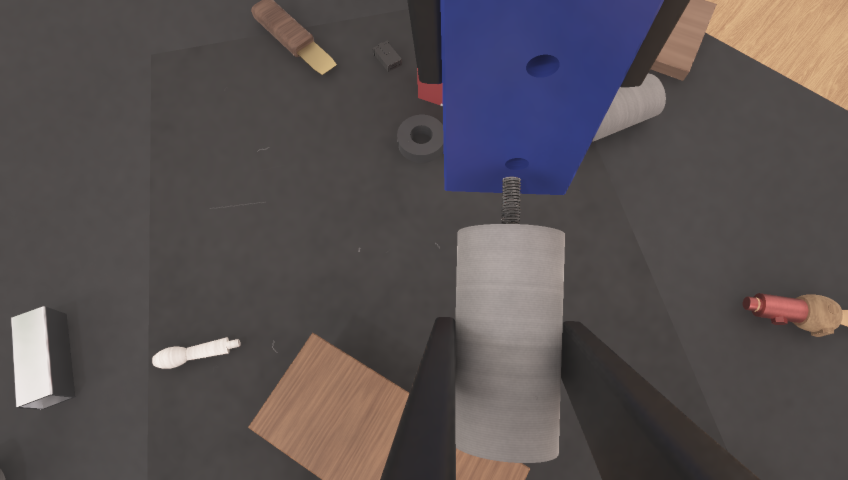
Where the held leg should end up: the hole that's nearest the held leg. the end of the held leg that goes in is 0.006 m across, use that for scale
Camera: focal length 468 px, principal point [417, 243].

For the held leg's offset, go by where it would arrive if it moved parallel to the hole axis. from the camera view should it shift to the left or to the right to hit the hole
to the right
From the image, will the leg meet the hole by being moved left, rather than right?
No
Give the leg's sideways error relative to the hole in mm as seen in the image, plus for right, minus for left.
-2 mm
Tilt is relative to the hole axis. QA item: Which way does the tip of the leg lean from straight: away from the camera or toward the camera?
The tip leans 12° toward the camera.
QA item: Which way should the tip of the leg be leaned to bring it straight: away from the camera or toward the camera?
The tip should be leaned 12° away from the camera.
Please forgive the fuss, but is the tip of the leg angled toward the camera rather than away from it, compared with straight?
Yes
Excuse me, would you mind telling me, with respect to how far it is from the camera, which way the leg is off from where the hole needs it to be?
Too far from the camera
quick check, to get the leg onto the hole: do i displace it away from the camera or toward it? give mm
toward the camera, 1 mm
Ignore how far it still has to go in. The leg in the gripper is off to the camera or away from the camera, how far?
Away from the camera, 1 mm.
